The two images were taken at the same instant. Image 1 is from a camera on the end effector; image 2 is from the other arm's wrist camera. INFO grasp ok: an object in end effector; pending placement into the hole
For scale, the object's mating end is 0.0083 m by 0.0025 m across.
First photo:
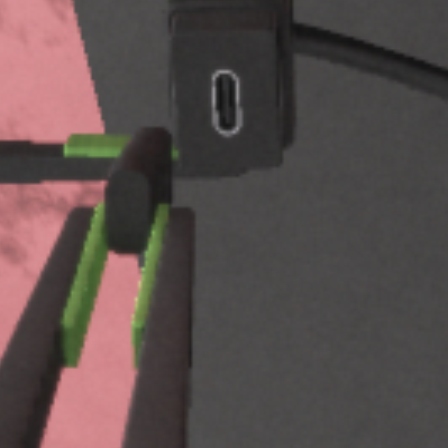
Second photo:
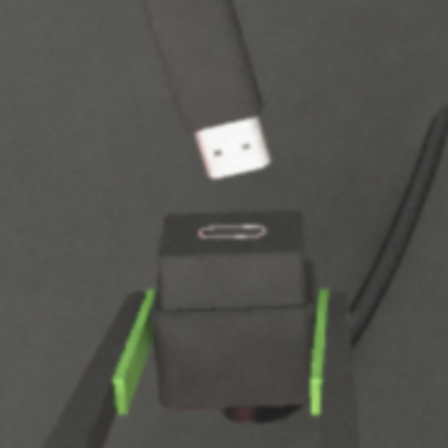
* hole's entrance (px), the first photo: (226, 102)
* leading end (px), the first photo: (159, 157)
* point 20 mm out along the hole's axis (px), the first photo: (216, 166)
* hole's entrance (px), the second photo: (232, 232)
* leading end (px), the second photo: (240, 169)
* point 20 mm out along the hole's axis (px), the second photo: (224, 94)
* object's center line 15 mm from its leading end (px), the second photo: (205, 59)
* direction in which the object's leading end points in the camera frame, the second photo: [0.23, 0.86, 0.46]
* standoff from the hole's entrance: 13 mm
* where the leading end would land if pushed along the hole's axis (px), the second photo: (244, 257)
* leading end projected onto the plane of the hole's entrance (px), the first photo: (168, 117)
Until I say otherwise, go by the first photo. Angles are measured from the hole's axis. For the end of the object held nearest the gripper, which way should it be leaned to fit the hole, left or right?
right
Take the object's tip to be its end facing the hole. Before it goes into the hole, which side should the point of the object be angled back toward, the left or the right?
It should be angled back toward the left.
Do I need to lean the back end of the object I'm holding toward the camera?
No.
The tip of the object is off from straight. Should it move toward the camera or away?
toward
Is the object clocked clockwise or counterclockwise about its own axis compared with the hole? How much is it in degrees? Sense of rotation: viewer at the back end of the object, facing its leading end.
clockwise, 3°
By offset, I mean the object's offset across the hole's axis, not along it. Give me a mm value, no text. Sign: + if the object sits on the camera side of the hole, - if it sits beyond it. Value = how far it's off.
-4
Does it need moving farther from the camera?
No.
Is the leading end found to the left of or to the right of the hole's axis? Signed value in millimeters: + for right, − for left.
-7
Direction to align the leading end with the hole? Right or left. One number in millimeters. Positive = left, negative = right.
-7
